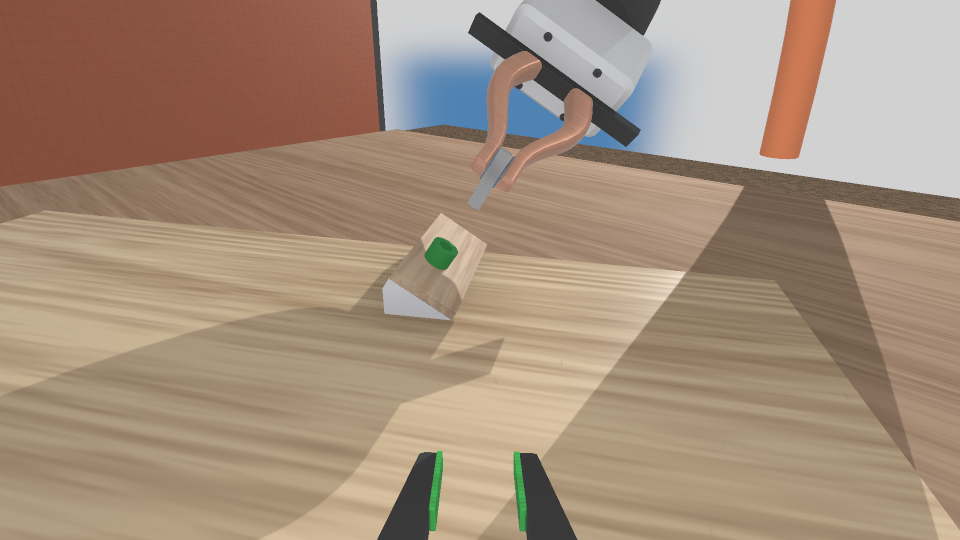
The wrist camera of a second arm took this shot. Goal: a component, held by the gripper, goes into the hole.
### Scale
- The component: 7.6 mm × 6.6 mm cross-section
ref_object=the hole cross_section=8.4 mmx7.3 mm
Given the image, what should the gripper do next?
Swing the component's back end 3° right and 4° towards the camera, pivoting on its tip. Shift the component 3.4 mm towards the camera. Then guide it straight in.
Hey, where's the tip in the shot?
[473, 206]
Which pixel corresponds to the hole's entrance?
[446, 246]
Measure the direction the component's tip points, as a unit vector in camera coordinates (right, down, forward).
[-0.51, 0.78, 0.36]
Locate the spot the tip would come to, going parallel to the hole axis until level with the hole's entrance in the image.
[447, 243]
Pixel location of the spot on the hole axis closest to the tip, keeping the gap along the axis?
[471, 208]
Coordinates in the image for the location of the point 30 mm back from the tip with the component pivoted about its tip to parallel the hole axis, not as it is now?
[506, 157]
